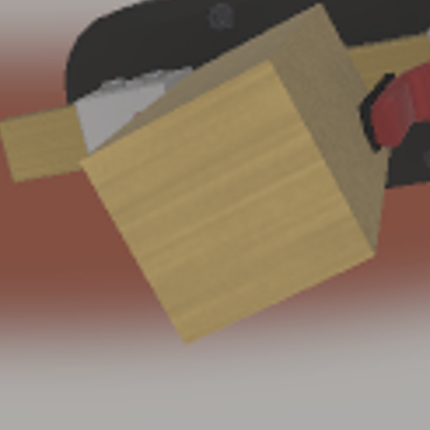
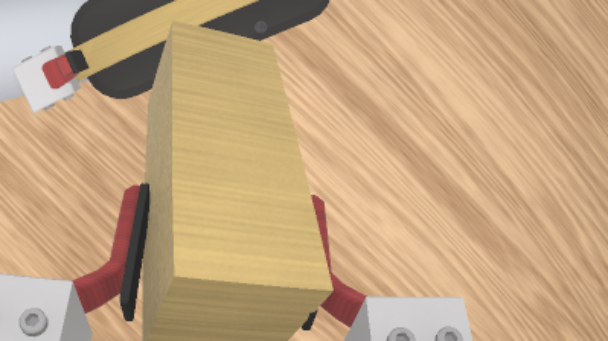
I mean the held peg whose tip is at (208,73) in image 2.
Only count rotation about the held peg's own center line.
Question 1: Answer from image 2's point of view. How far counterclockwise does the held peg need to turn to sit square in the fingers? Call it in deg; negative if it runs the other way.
16
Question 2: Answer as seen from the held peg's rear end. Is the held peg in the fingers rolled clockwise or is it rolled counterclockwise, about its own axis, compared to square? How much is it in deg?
clockwise, 16 degrees
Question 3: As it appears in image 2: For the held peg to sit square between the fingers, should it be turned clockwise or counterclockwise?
counterclockwise
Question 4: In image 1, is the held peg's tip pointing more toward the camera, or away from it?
toward
